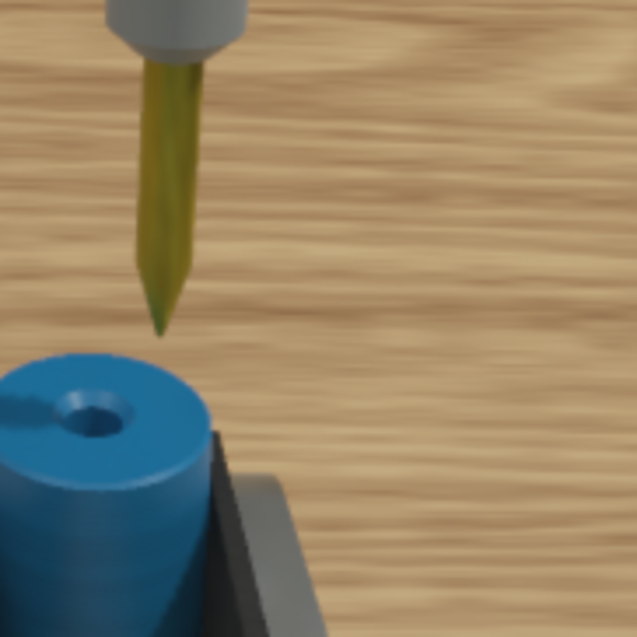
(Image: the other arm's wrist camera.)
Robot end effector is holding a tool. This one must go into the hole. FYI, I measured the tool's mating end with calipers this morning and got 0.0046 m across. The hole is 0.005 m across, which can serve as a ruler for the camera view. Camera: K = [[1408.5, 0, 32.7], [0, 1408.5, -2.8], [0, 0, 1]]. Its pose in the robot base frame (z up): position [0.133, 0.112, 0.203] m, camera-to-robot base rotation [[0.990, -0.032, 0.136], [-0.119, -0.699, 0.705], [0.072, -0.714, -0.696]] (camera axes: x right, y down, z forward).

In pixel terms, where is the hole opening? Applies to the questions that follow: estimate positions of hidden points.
(93,412)

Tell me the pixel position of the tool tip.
(160,334)

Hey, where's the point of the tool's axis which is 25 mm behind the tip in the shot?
(174,47)

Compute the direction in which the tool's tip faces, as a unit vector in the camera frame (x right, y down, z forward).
[-0.01, 0.93, 0.35]

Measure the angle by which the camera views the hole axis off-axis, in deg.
57°

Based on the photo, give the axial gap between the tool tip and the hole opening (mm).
8.6 mm

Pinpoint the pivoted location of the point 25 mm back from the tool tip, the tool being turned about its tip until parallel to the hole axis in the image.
(171,39)

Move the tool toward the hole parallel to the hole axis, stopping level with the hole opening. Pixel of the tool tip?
(156,427)

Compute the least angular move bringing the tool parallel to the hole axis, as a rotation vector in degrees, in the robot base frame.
[-4, 0, 0]

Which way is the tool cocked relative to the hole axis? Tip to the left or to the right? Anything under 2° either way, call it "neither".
neither

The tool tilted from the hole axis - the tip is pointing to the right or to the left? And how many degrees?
0°

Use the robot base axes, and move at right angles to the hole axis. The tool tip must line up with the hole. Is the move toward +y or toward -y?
+y

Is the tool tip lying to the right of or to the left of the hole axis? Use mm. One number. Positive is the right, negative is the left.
5.2

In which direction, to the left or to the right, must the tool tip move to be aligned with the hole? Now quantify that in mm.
left, 5.2 mm

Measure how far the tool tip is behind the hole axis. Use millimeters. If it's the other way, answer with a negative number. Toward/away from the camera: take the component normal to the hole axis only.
-1.6

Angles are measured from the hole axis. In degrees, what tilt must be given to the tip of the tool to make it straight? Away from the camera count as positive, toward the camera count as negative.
-4°

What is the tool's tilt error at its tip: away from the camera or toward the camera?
The tip is off by 4° away from the camera.
